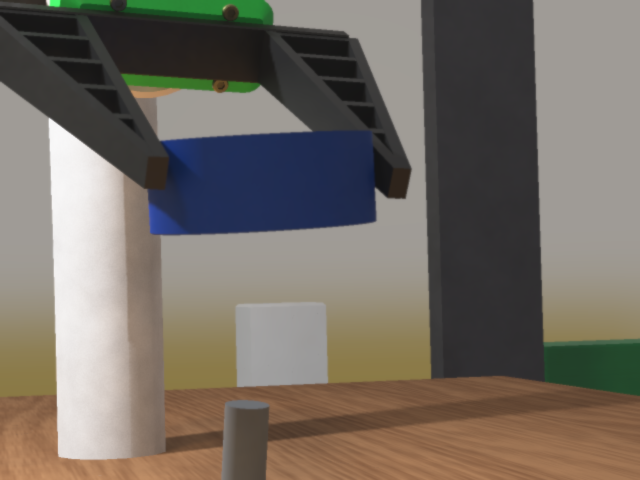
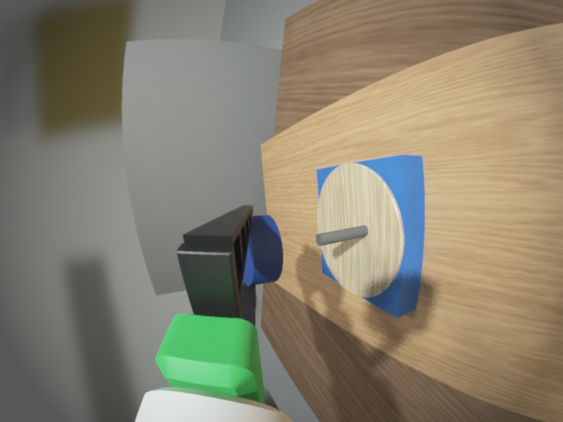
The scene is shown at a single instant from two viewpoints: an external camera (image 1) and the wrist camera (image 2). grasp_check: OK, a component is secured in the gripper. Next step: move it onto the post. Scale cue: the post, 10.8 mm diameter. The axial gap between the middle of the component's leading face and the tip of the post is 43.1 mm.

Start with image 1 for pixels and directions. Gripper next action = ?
Swing the component's tail end 6° to the right, pivoting on its leading end. Then slide it straight on.
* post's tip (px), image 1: (247, 404)
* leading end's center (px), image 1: (263, 227)
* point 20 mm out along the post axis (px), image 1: (251, 322)
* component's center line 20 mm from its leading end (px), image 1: (259, 143)
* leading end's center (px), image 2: (269, 248)
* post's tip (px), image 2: (318, 240)
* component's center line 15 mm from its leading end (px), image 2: (251, 250)
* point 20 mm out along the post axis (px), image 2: (297, 244)
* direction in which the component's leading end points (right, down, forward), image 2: [0.91, -0.04, 0.41]
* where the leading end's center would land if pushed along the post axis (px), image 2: (317, 240)
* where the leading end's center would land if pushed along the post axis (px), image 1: (255, 406)
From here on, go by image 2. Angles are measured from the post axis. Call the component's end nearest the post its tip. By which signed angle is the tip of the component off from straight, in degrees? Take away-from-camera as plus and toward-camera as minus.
+6°
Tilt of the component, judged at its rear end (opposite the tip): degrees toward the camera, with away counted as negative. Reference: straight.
6°
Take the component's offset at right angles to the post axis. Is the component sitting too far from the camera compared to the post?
Yes
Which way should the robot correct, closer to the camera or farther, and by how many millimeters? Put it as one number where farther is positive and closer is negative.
-3 mm
